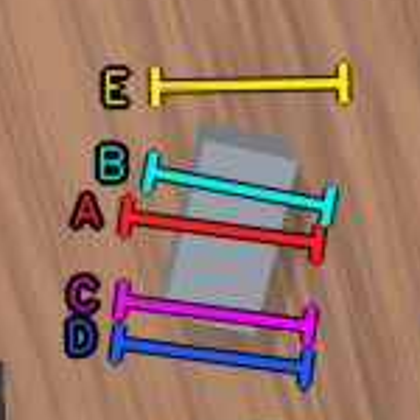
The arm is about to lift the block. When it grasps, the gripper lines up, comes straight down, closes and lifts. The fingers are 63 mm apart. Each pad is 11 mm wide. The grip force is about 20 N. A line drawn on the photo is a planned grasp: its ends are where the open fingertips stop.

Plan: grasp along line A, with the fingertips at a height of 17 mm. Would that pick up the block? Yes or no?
Yes
